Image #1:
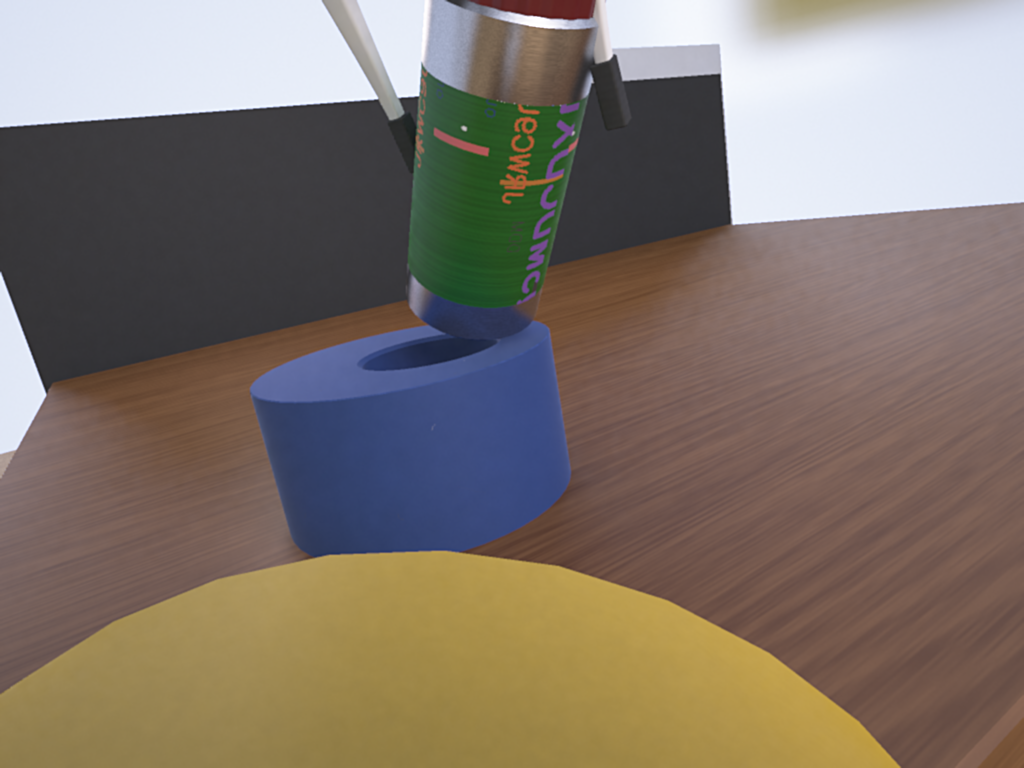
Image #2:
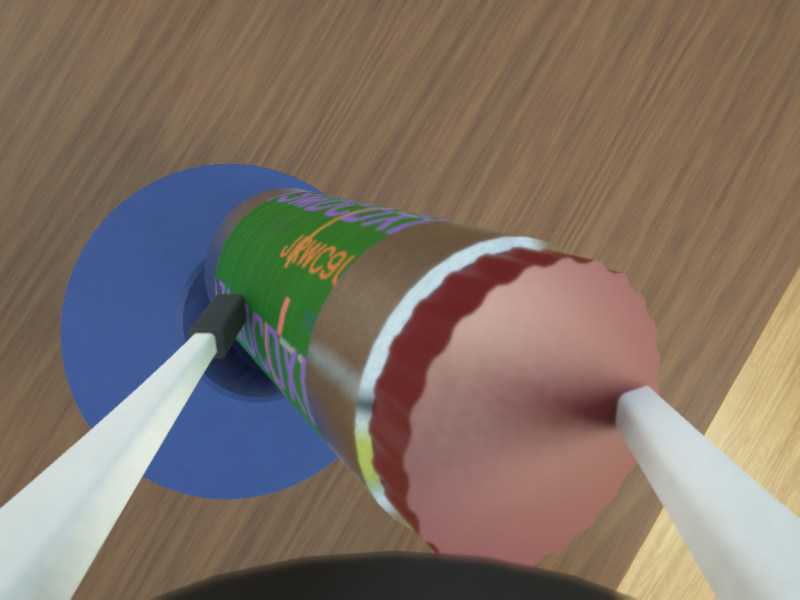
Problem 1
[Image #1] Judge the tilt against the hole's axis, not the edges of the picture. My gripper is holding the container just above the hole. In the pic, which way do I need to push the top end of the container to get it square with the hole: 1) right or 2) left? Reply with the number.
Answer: 2
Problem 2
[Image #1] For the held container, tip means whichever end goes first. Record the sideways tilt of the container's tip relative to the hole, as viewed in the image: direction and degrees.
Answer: Left, 14°
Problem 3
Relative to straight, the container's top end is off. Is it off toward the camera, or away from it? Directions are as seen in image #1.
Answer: toward
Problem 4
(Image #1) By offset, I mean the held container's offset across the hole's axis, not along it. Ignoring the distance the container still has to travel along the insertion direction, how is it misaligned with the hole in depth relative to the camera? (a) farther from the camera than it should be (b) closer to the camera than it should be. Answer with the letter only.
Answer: a
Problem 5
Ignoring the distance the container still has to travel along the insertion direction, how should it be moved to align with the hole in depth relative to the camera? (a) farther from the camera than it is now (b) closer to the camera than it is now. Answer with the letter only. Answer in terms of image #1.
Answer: b
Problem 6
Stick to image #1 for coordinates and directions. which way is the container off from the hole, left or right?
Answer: right
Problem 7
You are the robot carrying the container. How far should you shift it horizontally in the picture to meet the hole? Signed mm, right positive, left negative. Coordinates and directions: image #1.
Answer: -23.6 mm
